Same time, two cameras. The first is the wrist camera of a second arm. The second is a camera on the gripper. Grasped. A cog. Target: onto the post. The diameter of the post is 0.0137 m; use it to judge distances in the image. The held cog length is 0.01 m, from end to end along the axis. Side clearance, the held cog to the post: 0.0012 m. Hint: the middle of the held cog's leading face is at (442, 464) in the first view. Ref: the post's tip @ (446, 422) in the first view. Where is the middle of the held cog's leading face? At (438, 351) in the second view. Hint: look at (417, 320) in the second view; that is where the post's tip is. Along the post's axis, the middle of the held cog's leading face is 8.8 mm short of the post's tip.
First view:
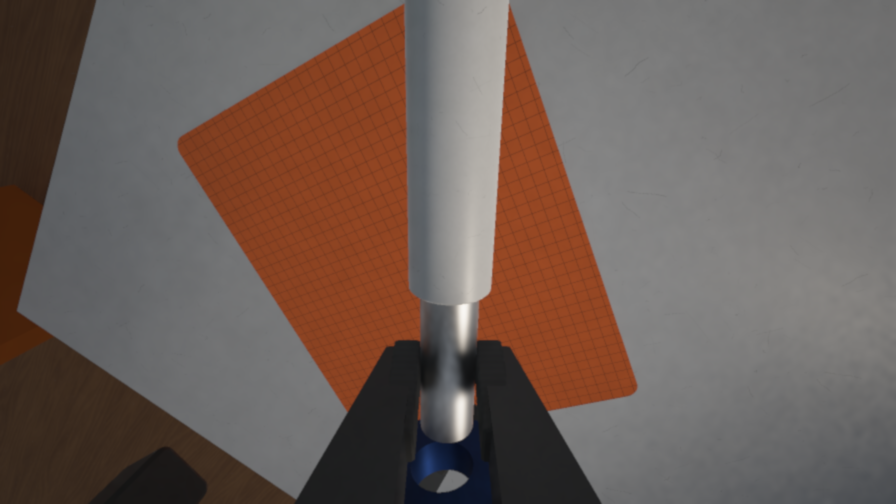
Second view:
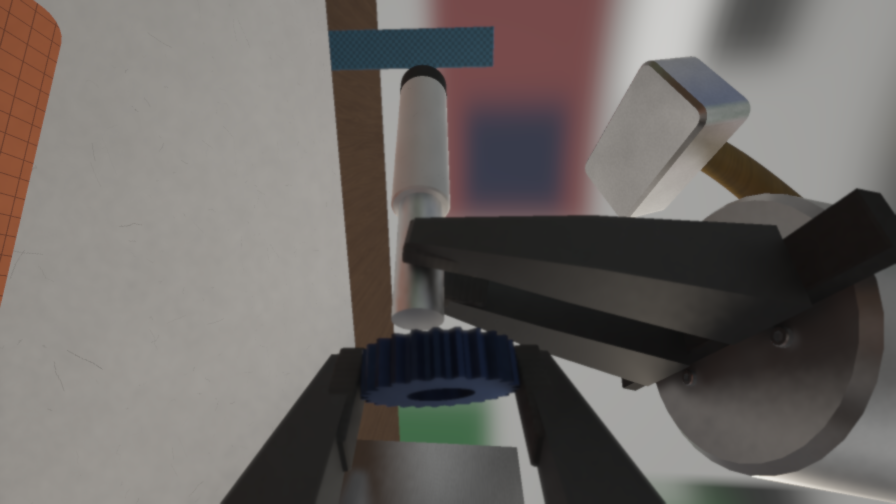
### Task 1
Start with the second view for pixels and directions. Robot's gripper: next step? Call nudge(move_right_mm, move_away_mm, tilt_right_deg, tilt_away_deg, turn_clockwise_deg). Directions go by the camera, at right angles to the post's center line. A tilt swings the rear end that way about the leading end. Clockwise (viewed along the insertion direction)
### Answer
nudge(-5.3, 0.6, -3, -5, 0)

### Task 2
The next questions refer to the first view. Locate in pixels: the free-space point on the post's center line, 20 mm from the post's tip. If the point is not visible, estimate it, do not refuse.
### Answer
(445, 478)

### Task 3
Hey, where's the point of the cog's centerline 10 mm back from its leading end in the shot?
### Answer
(444, 494)

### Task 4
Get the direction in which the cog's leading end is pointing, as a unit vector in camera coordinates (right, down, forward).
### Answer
[-0.06, -0.96, -0.28]

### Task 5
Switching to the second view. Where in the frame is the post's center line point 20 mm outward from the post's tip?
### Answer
(416, 400)

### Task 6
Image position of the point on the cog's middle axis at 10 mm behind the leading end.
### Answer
(441, 394)

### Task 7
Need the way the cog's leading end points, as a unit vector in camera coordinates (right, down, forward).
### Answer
[-0.06, -0.86, 0.50]

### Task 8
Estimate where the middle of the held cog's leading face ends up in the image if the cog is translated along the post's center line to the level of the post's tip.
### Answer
(438, 319)

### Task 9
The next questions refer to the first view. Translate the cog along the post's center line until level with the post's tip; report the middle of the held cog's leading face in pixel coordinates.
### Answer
(442, 438)

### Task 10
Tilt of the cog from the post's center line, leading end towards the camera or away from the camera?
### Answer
Away

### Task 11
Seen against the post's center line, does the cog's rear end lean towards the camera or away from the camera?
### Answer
Towards

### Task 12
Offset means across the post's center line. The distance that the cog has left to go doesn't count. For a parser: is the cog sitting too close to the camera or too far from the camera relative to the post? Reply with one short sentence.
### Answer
It is too close to the camera.
